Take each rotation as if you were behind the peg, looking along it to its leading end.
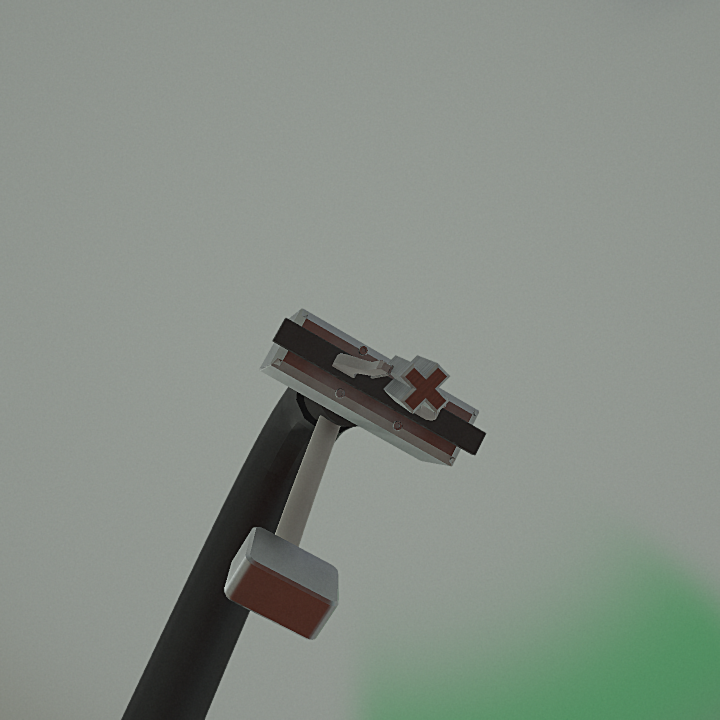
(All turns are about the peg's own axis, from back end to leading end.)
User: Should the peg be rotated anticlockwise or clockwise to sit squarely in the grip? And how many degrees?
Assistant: 15.3° clockwise

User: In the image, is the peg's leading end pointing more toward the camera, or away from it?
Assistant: Toward
